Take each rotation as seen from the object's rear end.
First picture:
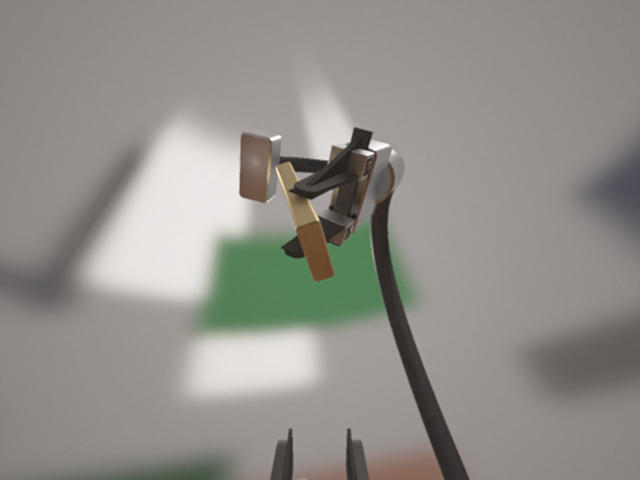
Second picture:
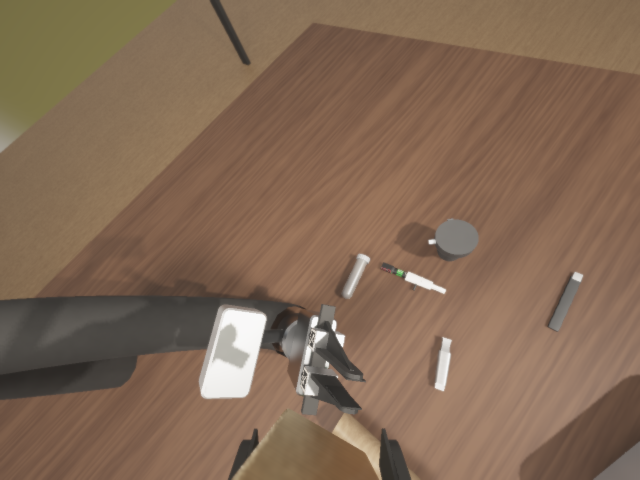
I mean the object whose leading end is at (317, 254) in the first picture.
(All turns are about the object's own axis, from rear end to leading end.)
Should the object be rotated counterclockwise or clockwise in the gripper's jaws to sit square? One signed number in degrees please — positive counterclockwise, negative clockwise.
+25
